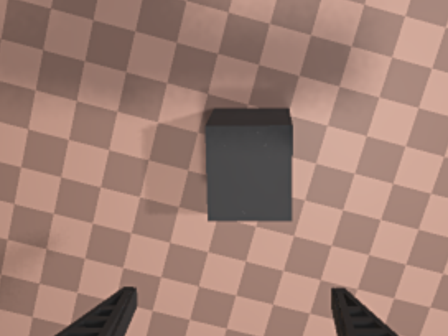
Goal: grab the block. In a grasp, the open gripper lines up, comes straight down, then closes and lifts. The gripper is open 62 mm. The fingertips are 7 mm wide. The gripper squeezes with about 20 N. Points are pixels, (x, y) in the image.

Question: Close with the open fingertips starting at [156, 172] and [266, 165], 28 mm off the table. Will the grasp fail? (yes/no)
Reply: yes
